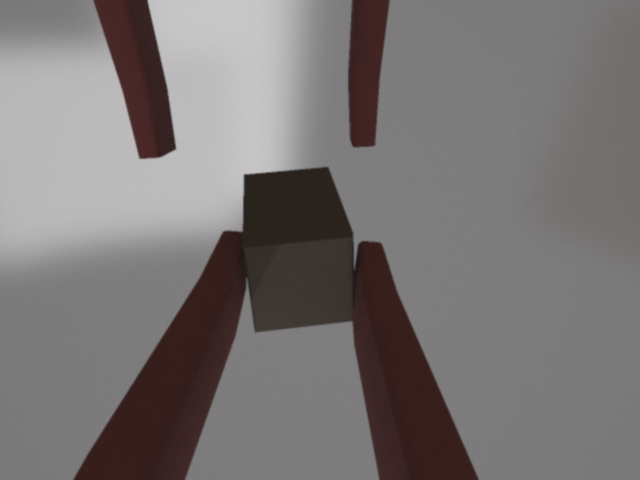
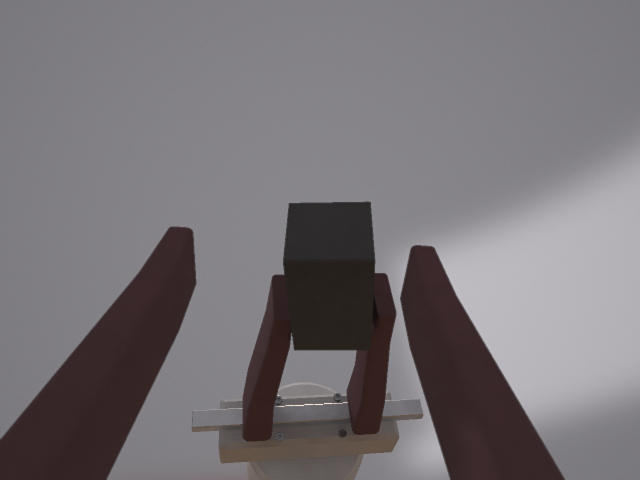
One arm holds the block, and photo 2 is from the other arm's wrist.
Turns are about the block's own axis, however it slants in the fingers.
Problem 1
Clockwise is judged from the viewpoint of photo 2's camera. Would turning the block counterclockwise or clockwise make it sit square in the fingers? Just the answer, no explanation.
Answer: Counterclockwise
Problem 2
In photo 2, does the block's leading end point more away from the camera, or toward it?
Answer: Toward
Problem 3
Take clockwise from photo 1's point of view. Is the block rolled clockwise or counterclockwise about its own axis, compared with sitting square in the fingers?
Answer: Counterclockwise
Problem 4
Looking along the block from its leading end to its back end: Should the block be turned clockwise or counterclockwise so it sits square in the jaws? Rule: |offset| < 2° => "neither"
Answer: Counterclockwise
